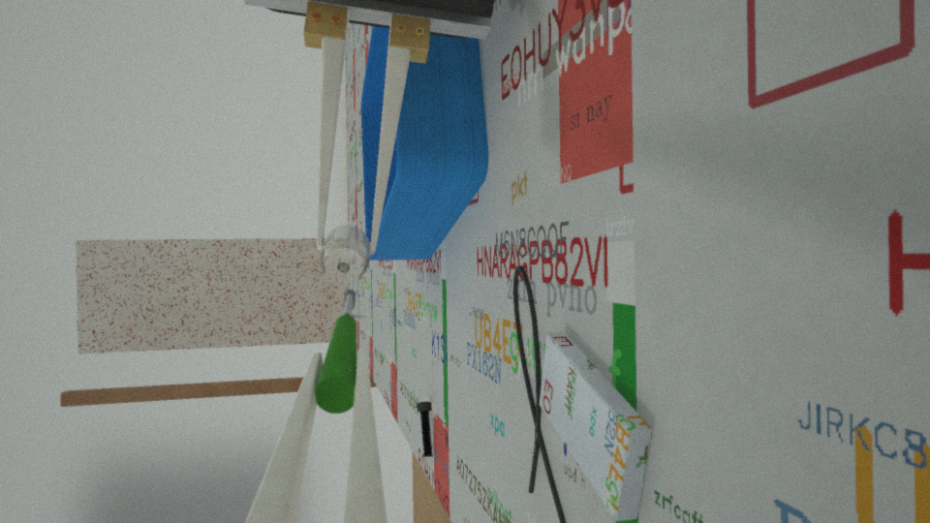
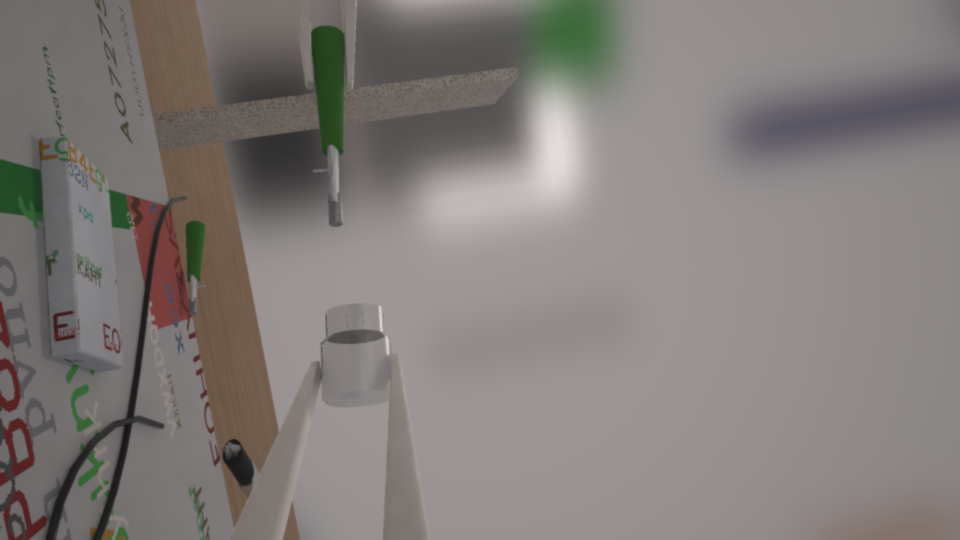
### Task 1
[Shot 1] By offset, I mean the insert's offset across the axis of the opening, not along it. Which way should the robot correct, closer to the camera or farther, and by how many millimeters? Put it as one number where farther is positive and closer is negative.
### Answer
+0.8 mm
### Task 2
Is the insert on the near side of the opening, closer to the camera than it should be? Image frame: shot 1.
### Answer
Yes
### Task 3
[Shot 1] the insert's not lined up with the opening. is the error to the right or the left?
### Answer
to the right
